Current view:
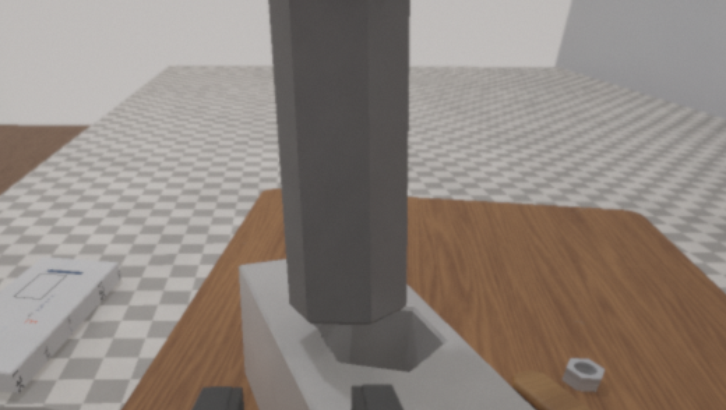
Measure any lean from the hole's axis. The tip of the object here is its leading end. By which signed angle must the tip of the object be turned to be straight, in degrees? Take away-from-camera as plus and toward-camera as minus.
+13°
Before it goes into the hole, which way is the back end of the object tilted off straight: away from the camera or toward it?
The back end is tilted 13° away from the camera.
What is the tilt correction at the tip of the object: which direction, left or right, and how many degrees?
Left, 6°
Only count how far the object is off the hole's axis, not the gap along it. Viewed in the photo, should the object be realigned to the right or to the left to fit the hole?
Right
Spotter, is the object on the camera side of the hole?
Yes
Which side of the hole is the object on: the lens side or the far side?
the lens side
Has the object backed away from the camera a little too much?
No
